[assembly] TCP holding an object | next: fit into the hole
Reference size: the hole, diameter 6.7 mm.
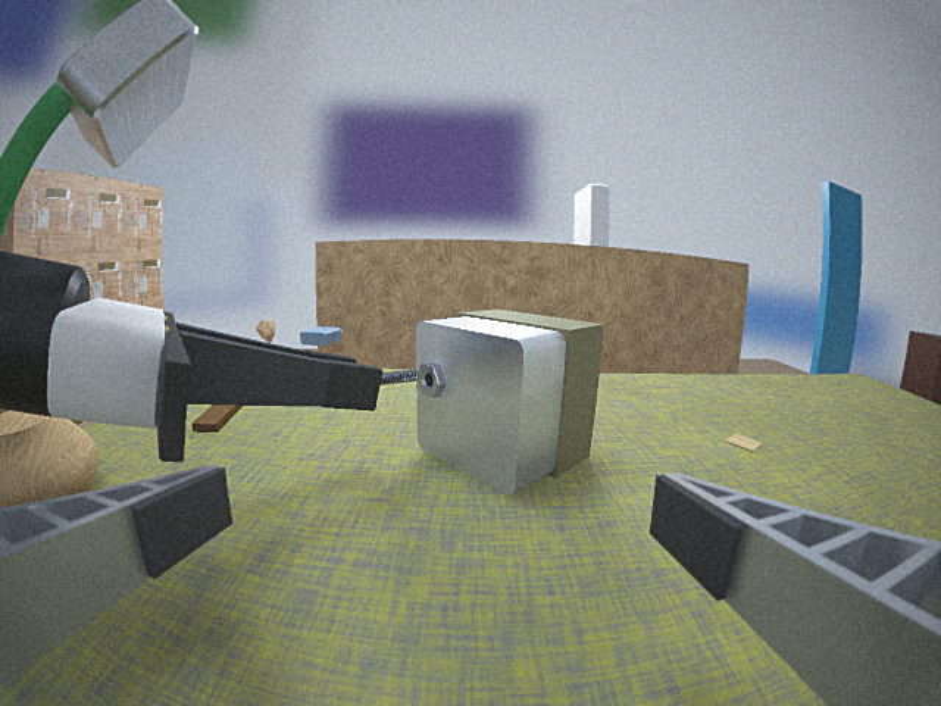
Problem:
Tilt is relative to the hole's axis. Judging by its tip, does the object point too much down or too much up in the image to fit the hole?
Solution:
down

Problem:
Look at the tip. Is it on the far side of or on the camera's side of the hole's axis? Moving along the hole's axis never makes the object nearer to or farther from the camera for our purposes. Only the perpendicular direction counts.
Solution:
far side

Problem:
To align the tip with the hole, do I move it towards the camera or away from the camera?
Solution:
towards

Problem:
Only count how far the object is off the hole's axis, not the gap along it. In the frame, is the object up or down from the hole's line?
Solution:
It's up from the line in the frame.

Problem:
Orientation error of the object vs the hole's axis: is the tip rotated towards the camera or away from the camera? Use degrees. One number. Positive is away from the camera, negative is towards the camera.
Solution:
-3
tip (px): (415, 375)
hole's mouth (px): (426, 380)
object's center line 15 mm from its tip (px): (388, 378)
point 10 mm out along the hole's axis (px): (409, 384)
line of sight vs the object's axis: 59°
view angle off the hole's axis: 54°
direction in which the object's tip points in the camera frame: [0.77, -0.07, 0.64]
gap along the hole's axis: 2.8 mm
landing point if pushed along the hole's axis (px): (420, 374)
